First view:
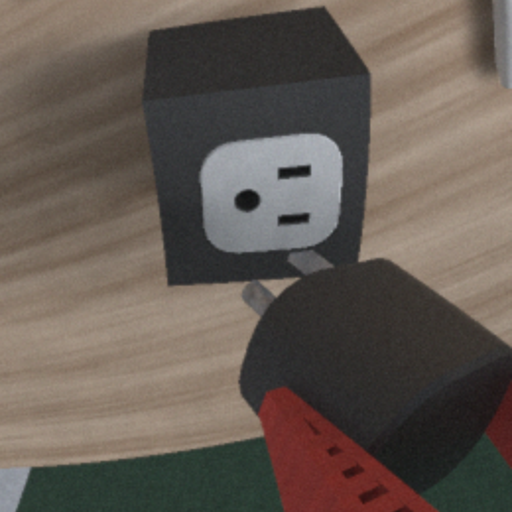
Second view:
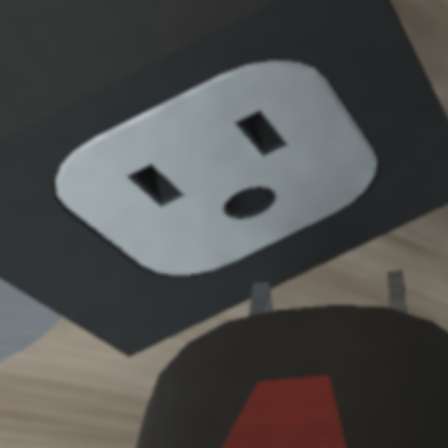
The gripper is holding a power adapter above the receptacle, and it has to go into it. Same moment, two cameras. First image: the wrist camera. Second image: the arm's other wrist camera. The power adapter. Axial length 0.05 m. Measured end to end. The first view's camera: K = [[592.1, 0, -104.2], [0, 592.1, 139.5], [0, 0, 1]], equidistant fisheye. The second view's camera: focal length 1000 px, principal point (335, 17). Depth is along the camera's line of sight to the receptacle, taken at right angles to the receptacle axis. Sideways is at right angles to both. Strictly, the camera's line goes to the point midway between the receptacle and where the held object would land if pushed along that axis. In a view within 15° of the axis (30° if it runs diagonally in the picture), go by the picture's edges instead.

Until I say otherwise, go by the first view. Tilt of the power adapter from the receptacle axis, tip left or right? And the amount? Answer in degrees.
31 degrees left

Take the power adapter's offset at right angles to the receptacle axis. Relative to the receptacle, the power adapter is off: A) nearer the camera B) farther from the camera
B

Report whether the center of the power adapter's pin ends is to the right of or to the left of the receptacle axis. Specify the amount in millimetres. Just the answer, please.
2 mm left

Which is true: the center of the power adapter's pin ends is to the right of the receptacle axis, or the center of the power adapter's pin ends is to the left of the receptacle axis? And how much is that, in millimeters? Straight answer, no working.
2 mm left

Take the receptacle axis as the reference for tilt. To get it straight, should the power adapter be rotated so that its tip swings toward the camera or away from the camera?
Toward the camera

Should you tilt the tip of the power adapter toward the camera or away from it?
toward

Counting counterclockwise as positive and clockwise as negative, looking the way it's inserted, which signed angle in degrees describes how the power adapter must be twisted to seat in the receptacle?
17°

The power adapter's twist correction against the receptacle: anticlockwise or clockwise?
The twist correction is anticlockwise.
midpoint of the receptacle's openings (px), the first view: (272, 198)
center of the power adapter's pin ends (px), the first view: (272, 286)
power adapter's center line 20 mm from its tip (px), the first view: (332, 339)
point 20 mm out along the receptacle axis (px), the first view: (281, 258)
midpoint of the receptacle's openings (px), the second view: (228, 180)
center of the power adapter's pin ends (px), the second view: (338, 344)
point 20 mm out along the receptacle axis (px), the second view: (276, 346)
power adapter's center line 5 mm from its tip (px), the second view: (337, 381)
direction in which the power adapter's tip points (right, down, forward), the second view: [0.01, -0.37, 0.93]
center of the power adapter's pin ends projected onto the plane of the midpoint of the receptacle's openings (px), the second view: (278, 166)
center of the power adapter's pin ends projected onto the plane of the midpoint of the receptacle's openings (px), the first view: (265, 218)

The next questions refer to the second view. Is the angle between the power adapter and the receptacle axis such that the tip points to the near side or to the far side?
far side

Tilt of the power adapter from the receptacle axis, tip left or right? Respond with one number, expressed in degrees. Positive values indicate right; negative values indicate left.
+14

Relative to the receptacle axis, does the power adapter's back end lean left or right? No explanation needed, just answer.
left
